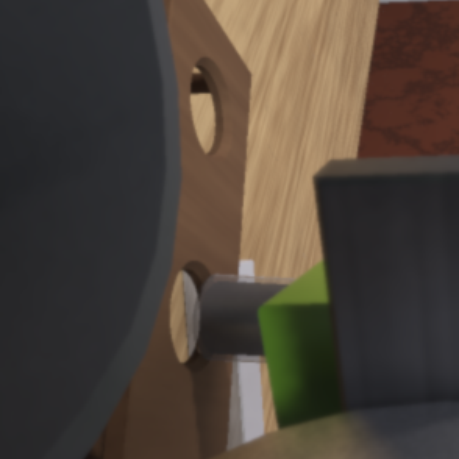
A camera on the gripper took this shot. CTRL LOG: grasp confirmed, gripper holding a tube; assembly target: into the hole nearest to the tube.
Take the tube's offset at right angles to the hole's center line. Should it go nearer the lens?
Yes

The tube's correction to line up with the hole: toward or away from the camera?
Toward

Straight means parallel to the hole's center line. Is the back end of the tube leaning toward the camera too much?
No

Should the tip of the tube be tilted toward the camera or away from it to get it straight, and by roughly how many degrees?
Away from the camera, 1.7°

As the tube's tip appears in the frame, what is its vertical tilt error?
Tip tilted up

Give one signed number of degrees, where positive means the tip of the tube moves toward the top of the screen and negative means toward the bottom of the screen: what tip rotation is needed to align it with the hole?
-4.7

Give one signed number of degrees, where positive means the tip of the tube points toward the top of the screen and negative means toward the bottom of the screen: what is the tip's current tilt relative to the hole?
4.7
